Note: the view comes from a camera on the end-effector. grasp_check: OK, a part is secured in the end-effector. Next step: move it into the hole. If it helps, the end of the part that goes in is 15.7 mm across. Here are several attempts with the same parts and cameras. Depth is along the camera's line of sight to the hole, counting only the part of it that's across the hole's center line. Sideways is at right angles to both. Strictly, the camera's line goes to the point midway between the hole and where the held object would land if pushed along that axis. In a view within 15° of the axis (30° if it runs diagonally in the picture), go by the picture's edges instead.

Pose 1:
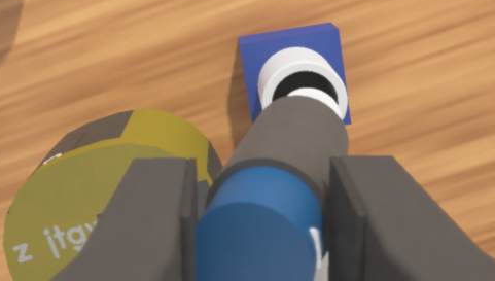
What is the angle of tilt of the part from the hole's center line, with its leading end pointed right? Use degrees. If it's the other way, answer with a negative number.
14.1
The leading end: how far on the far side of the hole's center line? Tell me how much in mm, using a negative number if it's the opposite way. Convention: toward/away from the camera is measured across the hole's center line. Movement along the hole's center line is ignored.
-0.4
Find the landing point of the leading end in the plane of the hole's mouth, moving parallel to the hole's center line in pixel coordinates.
(302, 103)
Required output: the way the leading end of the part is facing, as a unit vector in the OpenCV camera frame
[0.27, -0.17, 0.95]

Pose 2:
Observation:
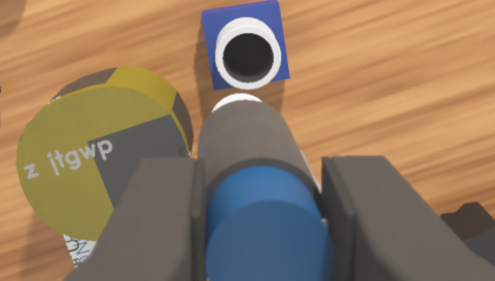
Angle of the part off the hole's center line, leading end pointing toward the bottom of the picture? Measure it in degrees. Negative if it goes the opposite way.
1.7
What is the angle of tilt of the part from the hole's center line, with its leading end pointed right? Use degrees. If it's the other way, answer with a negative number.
-1.9
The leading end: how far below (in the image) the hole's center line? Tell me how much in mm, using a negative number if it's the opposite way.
3.8
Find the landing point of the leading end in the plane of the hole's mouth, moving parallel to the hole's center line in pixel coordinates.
(235, 68)
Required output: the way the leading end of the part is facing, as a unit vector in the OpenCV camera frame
[-0.02, -0.14, 0.99]
